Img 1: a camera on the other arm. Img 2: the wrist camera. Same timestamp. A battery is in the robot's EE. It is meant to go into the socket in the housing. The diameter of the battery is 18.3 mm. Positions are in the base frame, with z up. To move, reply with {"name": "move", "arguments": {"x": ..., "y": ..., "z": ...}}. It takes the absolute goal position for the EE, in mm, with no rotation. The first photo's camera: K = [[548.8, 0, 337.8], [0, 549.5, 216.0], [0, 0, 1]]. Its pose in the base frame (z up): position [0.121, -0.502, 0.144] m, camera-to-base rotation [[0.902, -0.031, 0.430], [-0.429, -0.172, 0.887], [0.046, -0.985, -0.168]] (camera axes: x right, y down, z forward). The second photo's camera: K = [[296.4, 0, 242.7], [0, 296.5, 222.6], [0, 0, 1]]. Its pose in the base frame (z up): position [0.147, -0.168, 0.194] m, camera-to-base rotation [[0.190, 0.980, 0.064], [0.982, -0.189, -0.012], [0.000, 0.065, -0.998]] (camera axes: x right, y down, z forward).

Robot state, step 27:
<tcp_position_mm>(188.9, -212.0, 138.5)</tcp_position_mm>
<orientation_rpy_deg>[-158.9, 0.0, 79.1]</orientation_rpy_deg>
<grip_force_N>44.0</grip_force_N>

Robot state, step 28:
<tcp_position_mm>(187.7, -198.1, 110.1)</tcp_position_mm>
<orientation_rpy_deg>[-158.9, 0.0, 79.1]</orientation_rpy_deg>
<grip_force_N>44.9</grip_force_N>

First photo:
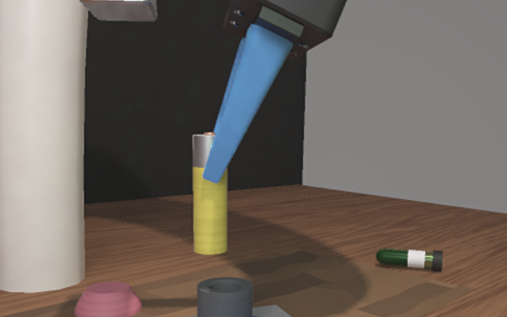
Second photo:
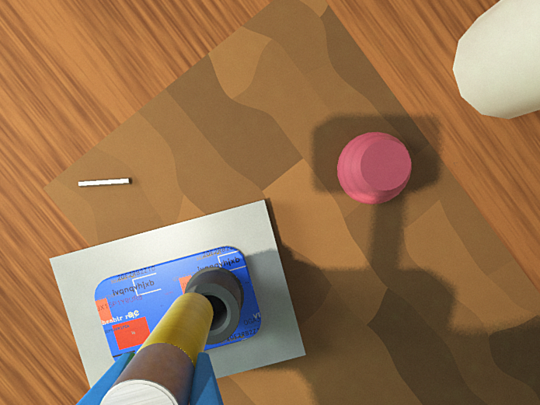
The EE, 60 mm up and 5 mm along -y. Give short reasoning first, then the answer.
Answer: Now at (187.7, -198.1, 110.1)
Move by (0.0, -5.0, 60.0)
x: 187.7 + 0.0 = 187.7
y: -198.1 - 5.0 = -203.1
z: 110.1 + 60.0 = 170.1
So: {"name": "move", "arguments": {"x": 187.7, "y": -203.1, "z": 170.1}}
